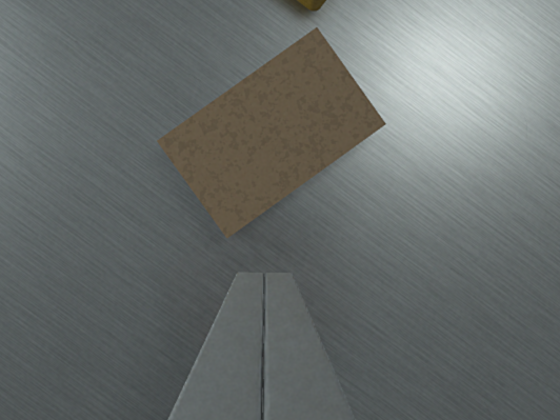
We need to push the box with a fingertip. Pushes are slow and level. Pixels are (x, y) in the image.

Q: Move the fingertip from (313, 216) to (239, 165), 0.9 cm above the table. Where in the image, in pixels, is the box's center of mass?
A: (271, 135)

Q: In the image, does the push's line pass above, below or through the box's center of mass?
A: Below it

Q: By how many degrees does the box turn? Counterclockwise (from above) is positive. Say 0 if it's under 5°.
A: -31
